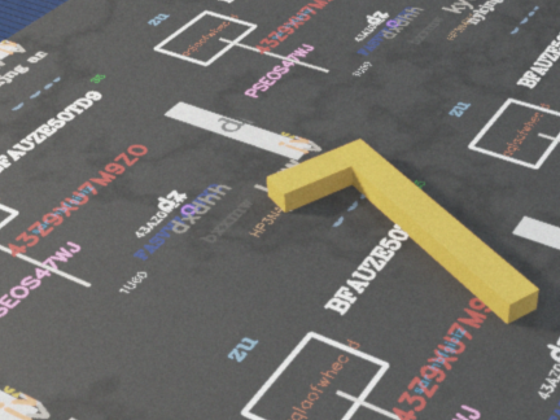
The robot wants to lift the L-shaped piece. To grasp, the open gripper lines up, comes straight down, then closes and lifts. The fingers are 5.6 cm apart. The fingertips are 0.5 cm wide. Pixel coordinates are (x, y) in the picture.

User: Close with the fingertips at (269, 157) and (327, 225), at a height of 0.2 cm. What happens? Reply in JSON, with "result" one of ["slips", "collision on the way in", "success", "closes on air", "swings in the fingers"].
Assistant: {"result": "success"}
